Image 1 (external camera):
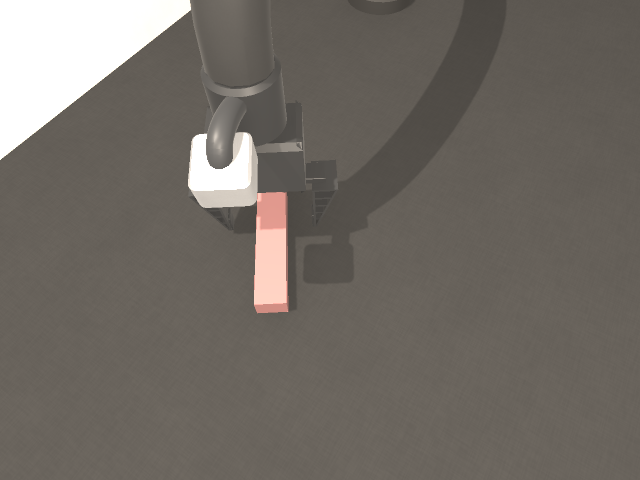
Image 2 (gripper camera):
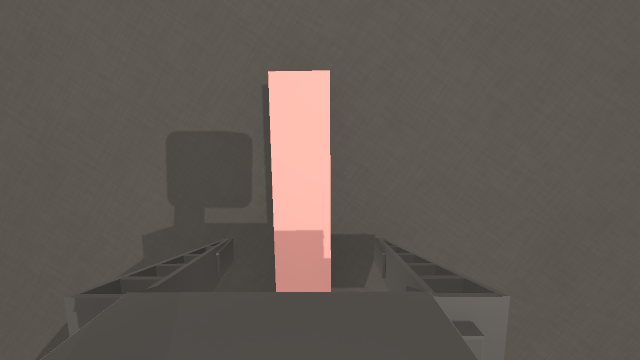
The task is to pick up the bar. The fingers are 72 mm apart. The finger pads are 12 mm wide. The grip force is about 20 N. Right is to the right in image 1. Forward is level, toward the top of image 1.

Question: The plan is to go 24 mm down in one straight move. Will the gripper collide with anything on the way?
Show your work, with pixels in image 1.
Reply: Path of the gripper's tip: (273, 222) to (275, 235)
Height above the table: 7 mm to -16 mm
After 7 mm, a finger hits the table at (234, 234).
Answer: Yes.
